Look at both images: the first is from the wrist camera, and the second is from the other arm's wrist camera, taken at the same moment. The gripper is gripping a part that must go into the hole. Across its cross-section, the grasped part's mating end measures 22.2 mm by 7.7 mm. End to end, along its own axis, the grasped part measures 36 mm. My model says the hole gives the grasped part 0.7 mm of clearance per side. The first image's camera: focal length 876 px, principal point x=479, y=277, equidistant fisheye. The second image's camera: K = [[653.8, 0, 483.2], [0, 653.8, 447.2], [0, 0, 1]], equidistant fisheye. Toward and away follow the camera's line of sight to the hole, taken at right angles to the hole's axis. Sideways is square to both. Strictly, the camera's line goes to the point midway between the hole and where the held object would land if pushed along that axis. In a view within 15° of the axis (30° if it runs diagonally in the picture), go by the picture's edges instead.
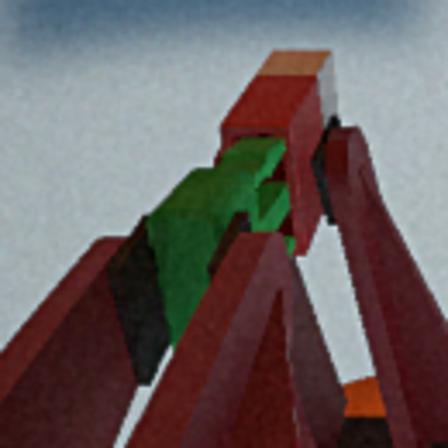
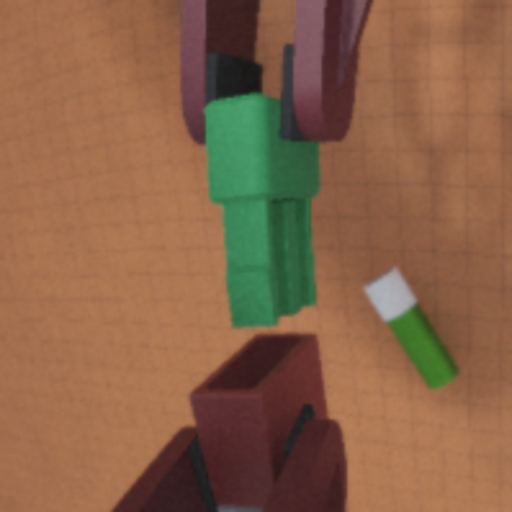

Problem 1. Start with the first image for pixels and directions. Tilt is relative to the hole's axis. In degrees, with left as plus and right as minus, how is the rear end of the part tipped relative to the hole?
+4°

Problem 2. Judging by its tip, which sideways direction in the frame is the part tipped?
Right

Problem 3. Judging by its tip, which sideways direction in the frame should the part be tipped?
Left

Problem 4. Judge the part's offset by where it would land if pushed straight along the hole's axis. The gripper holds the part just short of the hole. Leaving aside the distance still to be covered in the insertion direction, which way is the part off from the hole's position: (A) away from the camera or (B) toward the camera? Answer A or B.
B

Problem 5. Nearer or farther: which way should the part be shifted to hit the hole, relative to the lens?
Farther

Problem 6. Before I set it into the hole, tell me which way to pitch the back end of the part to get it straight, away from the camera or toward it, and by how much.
Away from the camera by 7°
